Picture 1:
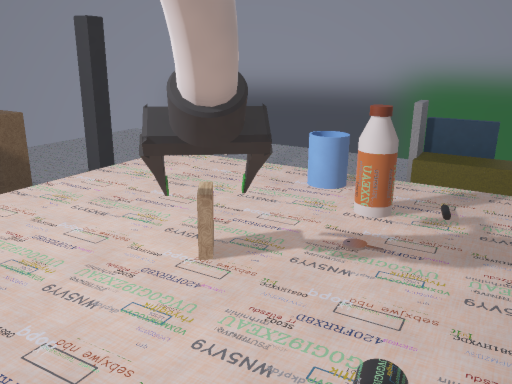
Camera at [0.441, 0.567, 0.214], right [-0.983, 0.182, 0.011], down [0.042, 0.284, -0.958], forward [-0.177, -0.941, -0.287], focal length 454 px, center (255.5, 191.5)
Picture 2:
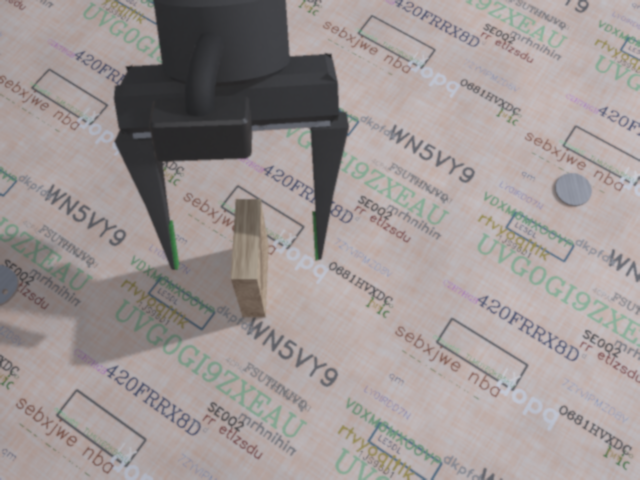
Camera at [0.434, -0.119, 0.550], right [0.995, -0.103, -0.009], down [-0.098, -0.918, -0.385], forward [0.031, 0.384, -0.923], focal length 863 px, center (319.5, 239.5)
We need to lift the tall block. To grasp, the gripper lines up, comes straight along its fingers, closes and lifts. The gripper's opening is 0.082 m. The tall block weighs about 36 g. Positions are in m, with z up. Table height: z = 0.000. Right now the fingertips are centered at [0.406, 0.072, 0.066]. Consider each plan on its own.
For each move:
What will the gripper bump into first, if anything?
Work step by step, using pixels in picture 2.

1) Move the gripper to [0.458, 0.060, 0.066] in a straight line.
Path of the gripper's tip: [246, 262] to [336, 272]
Height above the table: 0.066 m to 0.066 m
After 0.034 m, a finger hits the tall block at [232, 275].
Answer: The tall block

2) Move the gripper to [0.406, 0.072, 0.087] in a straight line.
Path of the gripper's tip: [246, 262] to [243, 249]
Height above the table: 0.066 m to 0.087 m
Nothing is in the way.
Answer: Nothing
